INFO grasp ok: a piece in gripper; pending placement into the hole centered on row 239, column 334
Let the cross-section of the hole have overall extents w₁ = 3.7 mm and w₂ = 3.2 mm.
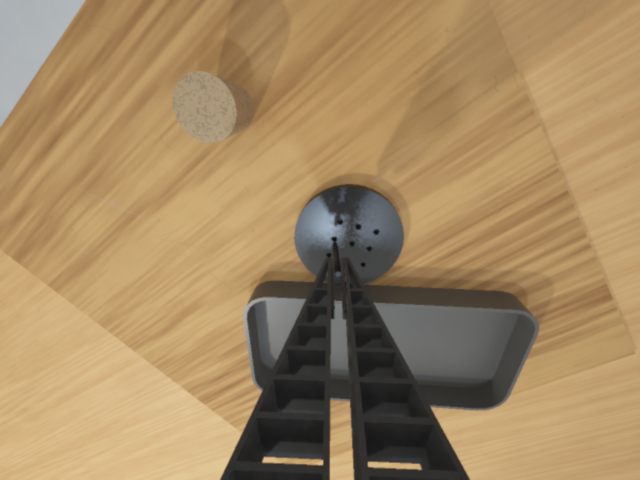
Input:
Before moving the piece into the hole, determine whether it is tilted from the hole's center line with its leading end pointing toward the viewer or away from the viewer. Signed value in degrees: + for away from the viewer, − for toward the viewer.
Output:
-1.1
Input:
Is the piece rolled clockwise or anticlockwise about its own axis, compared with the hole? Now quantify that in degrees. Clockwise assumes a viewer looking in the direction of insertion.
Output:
Can't tell exactly from this view: somewhere between 28.0 degrees clockwise and 21.0 degrees anticlockwise. A closer look or another angle would help.
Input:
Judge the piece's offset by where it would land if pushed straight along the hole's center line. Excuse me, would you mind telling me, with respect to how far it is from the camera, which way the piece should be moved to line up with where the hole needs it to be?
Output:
Farther from the camera
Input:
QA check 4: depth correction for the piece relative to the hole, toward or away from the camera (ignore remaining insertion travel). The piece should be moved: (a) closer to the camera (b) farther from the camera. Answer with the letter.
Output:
b
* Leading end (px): (334, 244)
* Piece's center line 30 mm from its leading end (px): (338, 272)
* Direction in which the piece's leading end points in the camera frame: [-0.01, -0.45, 0.89]
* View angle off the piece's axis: 27.9 degrees
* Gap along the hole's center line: 15.2 mm
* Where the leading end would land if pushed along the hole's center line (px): (335, 233)
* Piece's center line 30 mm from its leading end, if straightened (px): (333, 271)
